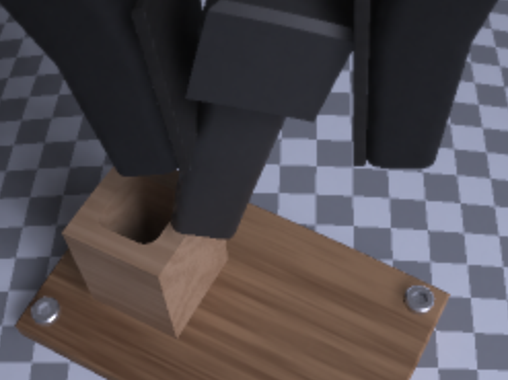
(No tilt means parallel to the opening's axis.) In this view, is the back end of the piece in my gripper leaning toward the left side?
No

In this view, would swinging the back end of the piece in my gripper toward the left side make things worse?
No

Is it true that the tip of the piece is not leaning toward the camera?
Yes

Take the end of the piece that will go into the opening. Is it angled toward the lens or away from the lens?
Away from the lens

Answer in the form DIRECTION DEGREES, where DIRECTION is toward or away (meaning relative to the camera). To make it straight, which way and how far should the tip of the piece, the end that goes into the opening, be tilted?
toward 8.0

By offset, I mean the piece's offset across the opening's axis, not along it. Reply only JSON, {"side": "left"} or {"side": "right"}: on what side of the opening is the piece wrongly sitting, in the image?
{"side": "right"}

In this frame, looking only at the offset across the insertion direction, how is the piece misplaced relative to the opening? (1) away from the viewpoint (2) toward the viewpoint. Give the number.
2

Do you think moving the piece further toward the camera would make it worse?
Yes

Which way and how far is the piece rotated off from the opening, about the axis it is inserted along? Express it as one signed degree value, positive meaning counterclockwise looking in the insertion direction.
+25.3°

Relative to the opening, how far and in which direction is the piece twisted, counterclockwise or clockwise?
It's twisted 25.3° counterclockwise.

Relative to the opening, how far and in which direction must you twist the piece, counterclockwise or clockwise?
Twist it 25.3° clockwise.
